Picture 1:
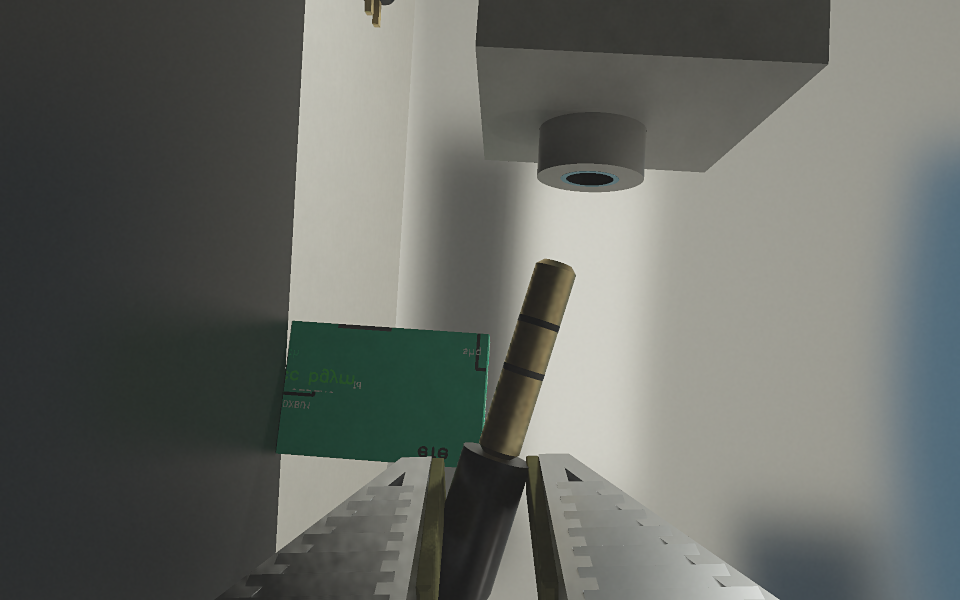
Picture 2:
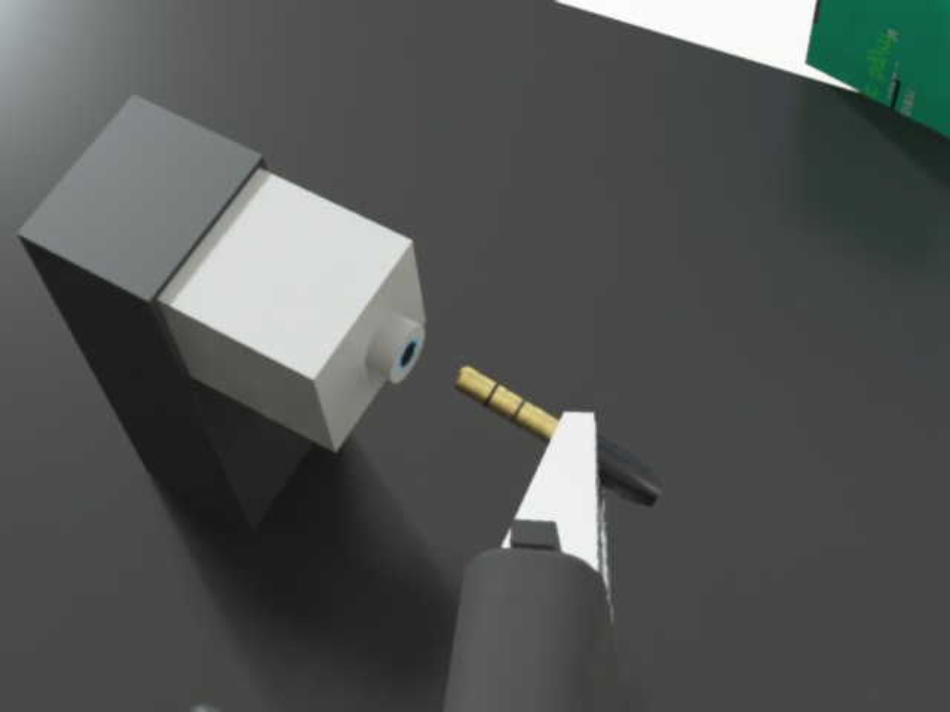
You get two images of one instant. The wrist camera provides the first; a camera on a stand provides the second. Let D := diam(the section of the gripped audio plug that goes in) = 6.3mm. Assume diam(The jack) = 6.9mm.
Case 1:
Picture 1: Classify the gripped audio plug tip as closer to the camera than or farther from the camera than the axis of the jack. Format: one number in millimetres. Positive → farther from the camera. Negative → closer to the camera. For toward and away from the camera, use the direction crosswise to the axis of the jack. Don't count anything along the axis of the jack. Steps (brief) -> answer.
Picture 1: leading end at (557, 263), jack at (589, 179)
Picture 2: leading end at (458, 375), jack at (407, 354)
Let g be the gap along the axis, d the offset away from picture 1's camera, and s the offset to the right in picture 1
s ≈ -4.0 mm
In picture 1 it looks 12.6 mm out along the axis: 0.96 g + 0.27 d + 0.01 s = 12.6
In picture 2 it looks -0.9 mm across the axis (down is positive): -0.95 d - 0.3 s = -0.9
Solving: g = 12.5 mm, d = 2.2 mm
=> 2.2
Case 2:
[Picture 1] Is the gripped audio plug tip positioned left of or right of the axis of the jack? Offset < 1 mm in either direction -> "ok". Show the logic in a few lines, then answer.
Leading end at (557, 263), jack at (589, 179)
Gap along the axis ≈ 12.5 mm
Pushed straight in, it lands at (562, 182)
Its miss has a component of 26.7 px left
Scale that way ≈ 6.74 px/mm
Offset = 26.7 / 6.74 = 4.0 mm
=> left
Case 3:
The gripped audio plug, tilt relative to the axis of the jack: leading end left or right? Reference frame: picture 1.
right
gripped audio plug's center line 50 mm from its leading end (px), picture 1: (455, 585)
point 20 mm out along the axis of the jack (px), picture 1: (581, 313)
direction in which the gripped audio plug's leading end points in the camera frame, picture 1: [0.31, -0.95, 0.04]
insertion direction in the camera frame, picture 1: [0.07, -0.99, 0.07]
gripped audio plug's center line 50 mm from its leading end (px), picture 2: (635, 481)
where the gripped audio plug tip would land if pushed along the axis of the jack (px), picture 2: (414, 353)
